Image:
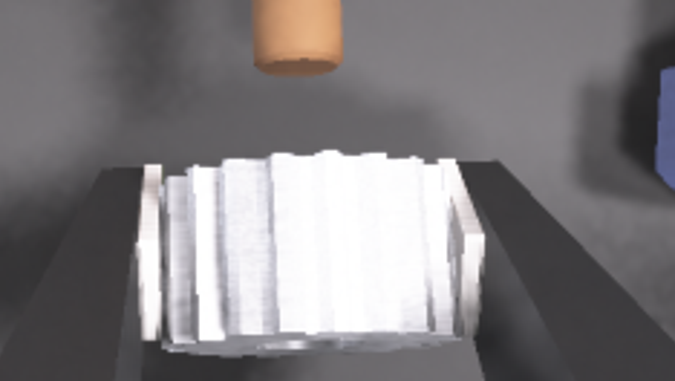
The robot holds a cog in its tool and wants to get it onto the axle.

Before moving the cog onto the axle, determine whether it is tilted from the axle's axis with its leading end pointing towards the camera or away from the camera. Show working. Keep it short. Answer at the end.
If it were straight, the cog would be seen about 81° from end-on
It's seen about 78° from end-on
Its tail end leans 81 - 78 = 3° towards the camera, so its leading end points away from the camera
Answer: Away
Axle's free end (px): x=298, y=68
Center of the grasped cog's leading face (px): x=302, y=184
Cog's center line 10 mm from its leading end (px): x=307, y=277
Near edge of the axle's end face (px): x=298, y=58
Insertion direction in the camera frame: [-0.01, -0.98, 0.22]
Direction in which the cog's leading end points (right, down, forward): [-0.03, -0.96, 0.27]
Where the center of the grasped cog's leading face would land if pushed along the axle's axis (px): x=297, y=59
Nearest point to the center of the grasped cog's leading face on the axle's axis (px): x=302, y=189
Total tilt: 3 degrees
